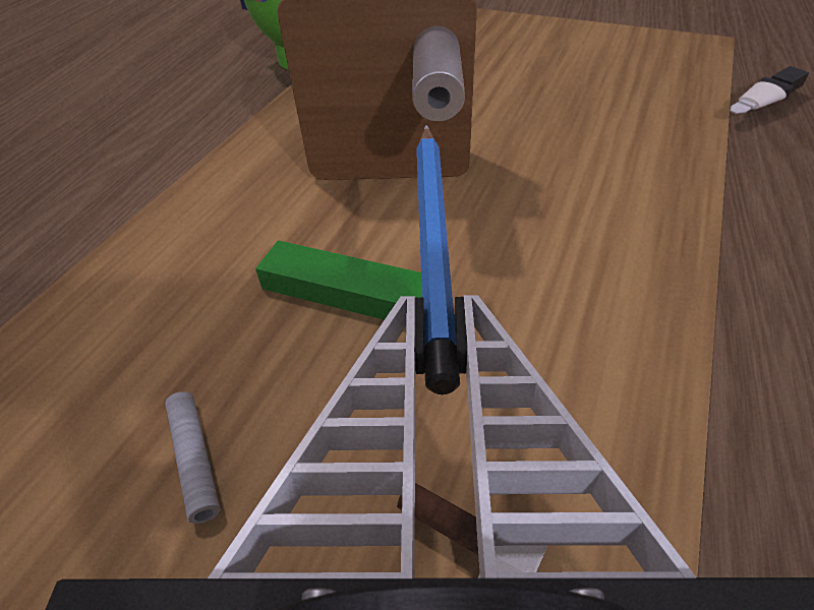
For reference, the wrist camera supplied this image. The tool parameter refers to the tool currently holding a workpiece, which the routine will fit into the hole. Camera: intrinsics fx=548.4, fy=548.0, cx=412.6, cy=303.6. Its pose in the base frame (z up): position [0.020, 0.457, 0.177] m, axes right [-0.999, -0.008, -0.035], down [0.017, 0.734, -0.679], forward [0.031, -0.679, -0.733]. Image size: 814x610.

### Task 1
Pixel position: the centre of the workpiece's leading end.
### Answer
(426, 126)

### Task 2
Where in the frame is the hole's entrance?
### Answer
(438, 97)

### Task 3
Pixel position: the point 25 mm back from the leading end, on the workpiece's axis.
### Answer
(428, 166)

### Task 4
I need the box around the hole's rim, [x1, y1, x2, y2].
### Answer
[427, 86, 450, 108]

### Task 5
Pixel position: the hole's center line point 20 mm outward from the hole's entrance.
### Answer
(440, 126)

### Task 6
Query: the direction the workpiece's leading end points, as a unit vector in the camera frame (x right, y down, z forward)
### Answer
[-0.01, -0.72, 0.69]

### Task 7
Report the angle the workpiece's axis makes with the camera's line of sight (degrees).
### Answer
28.5

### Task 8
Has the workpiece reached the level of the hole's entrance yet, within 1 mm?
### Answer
no

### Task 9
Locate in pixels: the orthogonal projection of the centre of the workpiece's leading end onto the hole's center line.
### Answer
(439, 120)

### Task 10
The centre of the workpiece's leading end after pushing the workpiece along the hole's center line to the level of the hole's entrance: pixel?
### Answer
(426, 103)

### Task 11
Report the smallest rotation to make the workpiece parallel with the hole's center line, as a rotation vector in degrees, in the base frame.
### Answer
[-1, 0, -1]

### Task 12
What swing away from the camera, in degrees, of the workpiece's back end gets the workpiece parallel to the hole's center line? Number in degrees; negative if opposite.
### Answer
0.8

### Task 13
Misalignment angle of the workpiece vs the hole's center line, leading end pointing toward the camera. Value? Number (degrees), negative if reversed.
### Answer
-0.8

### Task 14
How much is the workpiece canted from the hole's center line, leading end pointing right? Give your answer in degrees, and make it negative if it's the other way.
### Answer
-1.4

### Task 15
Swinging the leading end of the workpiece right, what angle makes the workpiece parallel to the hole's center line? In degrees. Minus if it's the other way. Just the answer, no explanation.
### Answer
1.4

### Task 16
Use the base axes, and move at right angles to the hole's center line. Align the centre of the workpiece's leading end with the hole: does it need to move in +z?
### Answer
yes

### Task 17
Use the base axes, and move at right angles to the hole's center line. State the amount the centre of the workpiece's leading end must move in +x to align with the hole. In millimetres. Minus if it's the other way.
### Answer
-4.6

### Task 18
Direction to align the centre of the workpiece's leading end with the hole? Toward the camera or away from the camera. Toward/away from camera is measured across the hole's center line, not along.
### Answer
toward

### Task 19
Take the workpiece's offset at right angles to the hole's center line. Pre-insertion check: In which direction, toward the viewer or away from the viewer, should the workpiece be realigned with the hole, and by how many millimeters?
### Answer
Toward the viewer, 2.1 mm

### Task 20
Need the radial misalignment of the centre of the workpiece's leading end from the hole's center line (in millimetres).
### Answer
5.1
